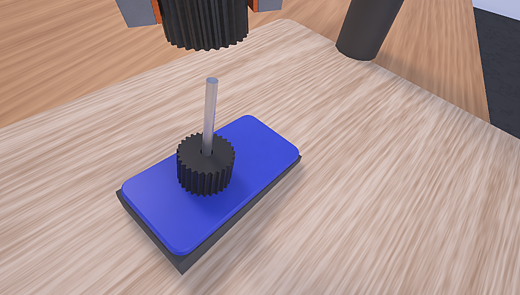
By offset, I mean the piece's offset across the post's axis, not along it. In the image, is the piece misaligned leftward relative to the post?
Yes

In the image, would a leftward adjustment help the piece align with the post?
No

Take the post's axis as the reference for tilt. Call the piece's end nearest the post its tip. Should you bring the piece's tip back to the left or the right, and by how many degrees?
The left, 11°

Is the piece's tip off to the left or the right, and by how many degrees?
The right, 11°

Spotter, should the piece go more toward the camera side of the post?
Yes
